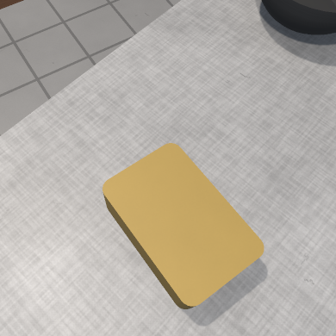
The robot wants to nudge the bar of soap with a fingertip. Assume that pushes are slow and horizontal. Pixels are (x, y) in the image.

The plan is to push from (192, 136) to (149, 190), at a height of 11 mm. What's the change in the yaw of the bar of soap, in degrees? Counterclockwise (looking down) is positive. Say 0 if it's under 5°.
28
